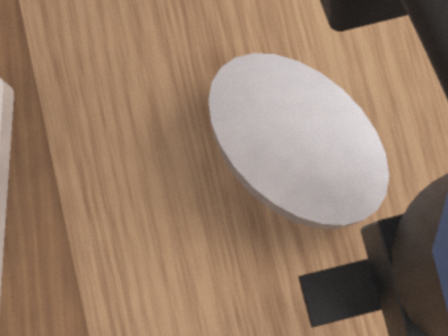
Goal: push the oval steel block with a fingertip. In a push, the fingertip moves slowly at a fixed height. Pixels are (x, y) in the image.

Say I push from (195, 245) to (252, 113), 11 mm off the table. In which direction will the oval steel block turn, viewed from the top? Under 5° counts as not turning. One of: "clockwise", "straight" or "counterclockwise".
clockwise

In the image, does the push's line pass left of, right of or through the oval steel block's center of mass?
Left of it

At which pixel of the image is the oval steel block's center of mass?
(295, 144)

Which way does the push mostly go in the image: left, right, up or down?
up
